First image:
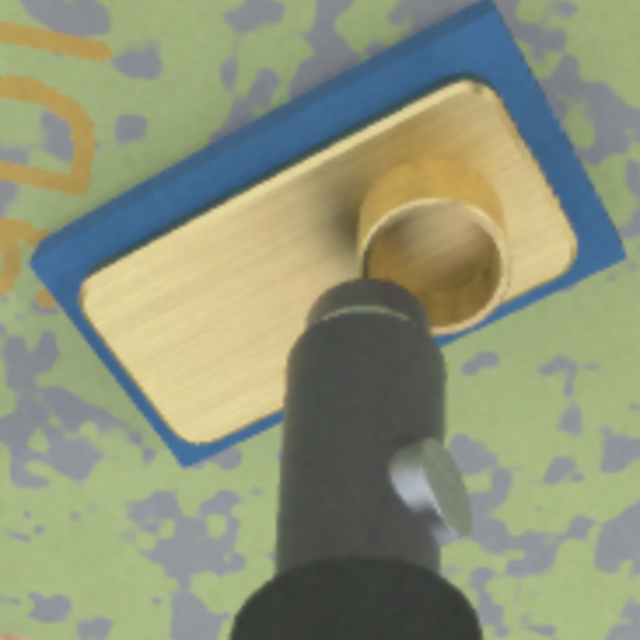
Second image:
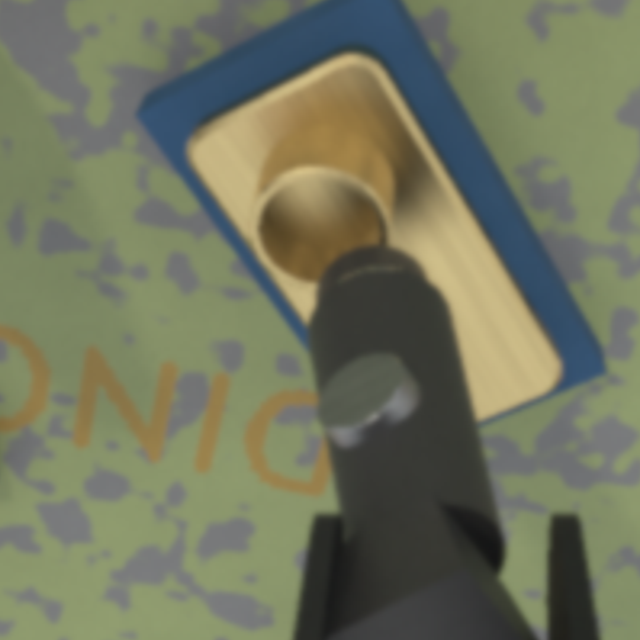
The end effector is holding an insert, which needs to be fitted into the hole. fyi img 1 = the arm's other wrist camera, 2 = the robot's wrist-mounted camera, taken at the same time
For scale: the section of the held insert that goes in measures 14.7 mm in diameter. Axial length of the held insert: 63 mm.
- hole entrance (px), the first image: (435, 269)
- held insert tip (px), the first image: (368, 325)
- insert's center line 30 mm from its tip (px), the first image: (359, 511)
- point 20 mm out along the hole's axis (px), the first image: (442, 357)
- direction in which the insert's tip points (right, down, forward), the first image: [0.03, -0.65, 0.76]
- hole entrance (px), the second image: (319, 232)
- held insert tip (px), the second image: (372, 290)
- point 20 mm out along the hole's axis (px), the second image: (304, 321)
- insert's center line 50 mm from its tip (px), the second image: (432, 578)
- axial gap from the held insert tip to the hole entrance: 1 mm
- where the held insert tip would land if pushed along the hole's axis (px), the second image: (372, 285)
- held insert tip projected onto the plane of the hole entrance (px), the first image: (368, 319)

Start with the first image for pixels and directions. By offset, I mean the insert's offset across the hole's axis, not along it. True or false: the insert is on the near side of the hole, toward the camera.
False

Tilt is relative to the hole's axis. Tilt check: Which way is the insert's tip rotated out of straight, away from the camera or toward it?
The tip is rotated 9° toward the camera.

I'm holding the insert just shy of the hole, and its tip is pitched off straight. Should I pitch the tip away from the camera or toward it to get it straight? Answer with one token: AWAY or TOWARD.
AWAY

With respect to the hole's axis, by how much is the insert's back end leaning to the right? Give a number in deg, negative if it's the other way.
-1

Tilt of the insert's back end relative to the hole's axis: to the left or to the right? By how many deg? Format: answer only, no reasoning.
left, 1 deg

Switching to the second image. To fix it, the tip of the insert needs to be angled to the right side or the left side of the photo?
It needs to be angled to the right side.

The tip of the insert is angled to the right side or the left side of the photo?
It is angled to the left side.
